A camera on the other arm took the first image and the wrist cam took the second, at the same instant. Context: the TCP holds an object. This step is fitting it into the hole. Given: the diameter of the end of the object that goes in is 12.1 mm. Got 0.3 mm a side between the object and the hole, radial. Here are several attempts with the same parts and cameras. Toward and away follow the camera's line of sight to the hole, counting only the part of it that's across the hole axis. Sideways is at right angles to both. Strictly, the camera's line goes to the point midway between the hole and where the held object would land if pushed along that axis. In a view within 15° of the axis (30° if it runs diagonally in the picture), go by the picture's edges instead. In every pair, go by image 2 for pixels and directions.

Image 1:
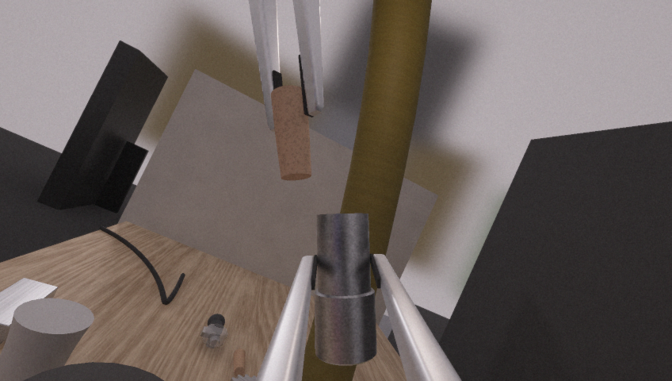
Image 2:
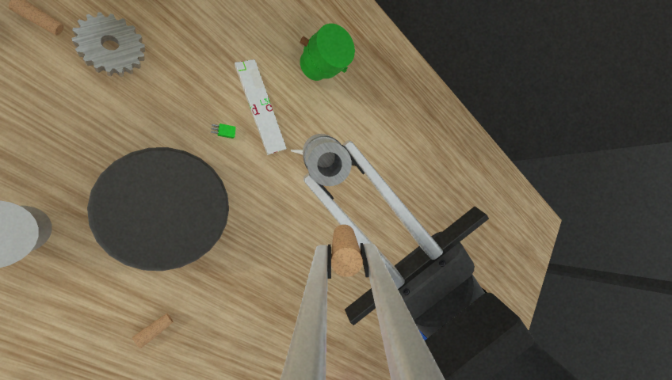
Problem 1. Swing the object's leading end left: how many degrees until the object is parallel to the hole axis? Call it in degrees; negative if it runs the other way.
6
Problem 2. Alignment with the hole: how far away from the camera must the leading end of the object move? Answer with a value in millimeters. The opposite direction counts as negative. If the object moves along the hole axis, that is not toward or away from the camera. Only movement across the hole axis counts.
-33

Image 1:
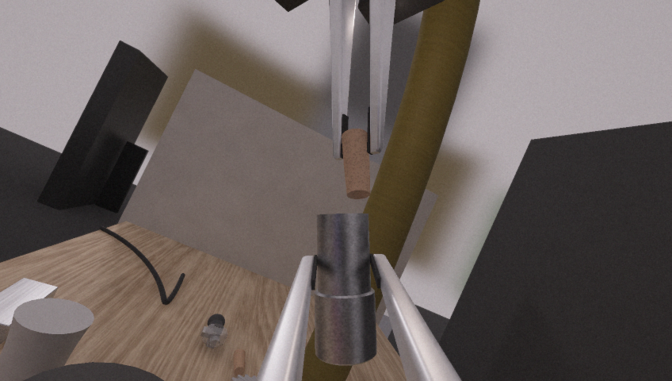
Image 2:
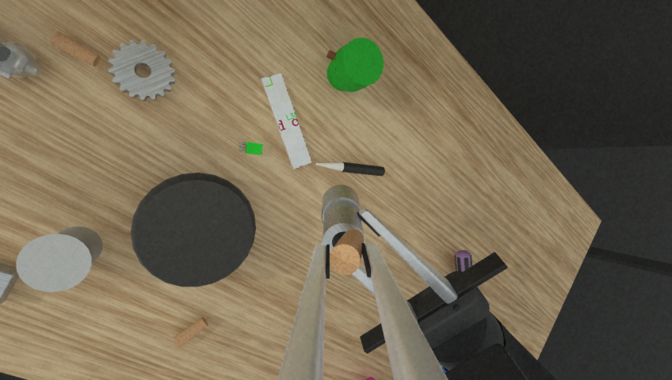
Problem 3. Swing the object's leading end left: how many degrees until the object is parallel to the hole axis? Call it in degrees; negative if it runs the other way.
9
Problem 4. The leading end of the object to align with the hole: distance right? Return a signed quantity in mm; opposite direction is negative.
-5
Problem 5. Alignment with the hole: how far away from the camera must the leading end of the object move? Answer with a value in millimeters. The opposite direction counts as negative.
6

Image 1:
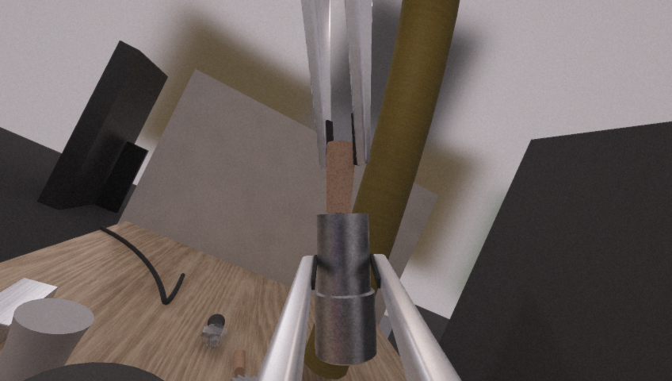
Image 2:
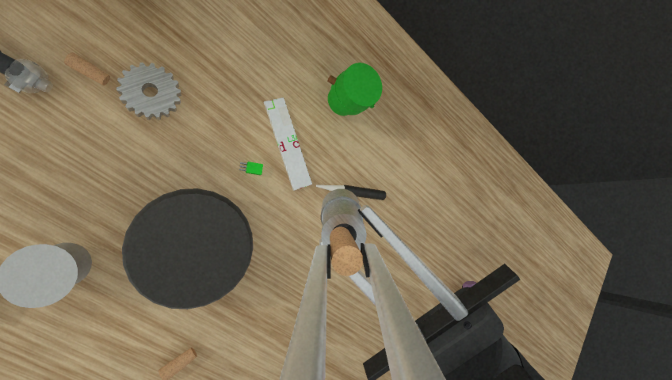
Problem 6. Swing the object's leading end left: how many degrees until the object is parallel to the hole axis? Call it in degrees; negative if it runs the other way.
-4
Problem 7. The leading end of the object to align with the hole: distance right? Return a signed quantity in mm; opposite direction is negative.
2
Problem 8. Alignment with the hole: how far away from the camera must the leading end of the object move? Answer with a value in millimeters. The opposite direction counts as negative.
0

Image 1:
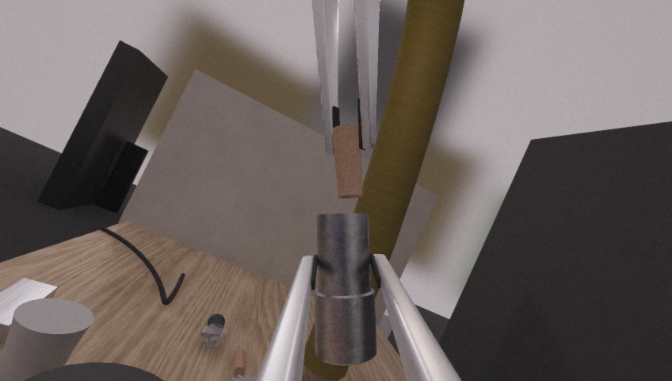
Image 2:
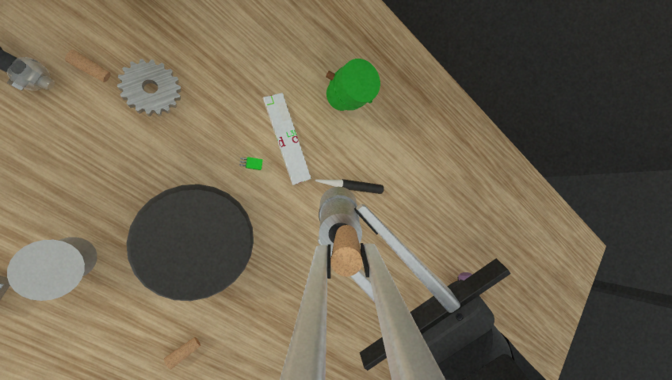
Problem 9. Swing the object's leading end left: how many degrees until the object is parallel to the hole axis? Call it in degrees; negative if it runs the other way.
3
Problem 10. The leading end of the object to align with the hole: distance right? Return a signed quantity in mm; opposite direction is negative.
-3
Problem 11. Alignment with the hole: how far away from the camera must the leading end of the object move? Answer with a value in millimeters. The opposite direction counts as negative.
2

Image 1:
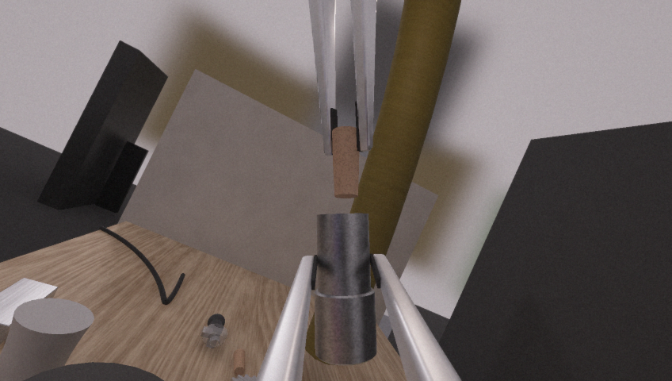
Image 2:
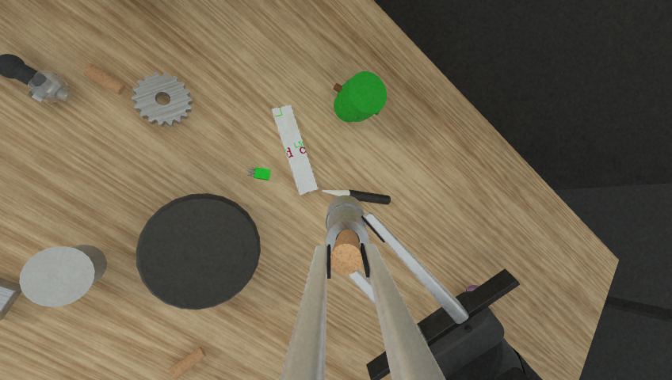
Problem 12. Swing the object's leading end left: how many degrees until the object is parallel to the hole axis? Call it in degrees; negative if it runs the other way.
2
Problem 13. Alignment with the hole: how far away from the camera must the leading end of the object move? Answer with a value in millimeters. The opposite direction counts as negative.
4
